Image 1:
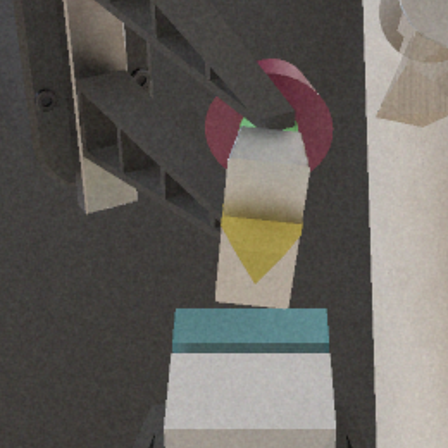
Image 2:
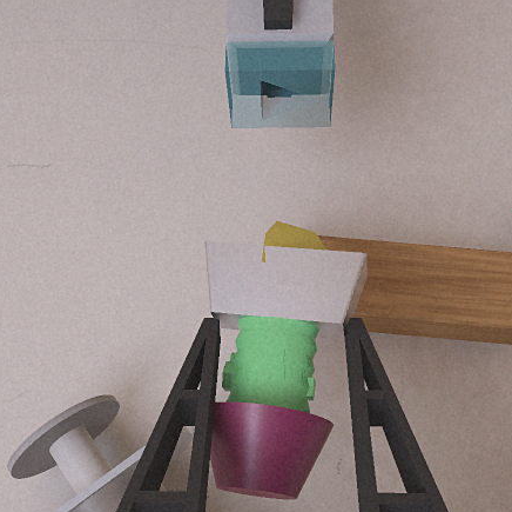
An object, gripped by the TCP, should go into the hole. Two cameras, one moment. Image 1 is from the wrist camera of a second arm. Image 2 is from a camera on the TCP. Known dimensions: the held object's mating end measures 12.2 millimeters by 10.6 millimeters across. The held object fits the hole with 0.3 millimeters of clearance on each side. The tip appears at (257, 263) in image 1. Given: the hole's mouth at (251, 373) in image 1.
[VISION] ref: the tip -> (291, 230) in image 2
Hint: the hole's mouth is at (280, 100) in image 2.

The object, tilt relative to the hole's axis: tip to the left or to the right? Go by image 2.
right
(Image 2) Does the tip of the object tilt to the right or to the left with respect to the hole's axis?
right
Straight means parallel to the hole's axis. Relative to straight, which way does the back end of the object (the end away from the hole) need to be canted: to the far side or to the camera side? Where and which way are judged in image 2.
Camera side
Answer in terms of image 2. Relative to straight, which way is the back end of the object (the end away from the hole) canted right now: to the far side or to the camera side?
Far side
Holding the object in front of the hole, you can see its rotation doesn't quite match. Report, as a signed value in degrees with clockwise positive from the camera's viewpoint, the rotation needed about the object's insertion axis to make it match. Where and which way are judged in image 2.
+6 degrees
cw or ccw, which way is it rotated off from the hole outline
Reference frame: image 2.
ccw
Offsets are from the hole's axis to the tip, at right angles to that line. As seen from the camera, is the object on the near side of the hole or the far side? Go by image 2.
far
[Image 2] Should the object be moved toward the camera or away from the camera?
toward the camera
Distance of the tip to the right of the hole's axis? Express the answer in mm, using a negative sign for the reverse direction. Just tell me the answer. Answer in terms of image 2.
2.0
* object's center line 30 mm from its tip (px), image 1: (267, 146)
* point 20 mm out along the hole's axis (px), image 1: (252, 284)
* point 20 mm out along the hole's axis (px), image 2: (280, 188)
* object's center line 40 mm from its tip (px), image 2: (262, 449)
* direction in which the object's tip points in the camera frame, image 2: [0.14, -0.93, 0.35]
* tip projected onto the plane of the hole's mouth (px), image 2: (290, 103)
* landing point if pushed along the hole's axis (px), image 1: (257, 385)
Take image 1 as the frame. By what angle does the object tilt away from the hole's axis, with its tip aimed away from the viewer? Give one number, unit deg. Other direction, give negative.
7
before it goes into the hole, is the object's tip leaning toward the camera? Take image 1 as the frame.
no
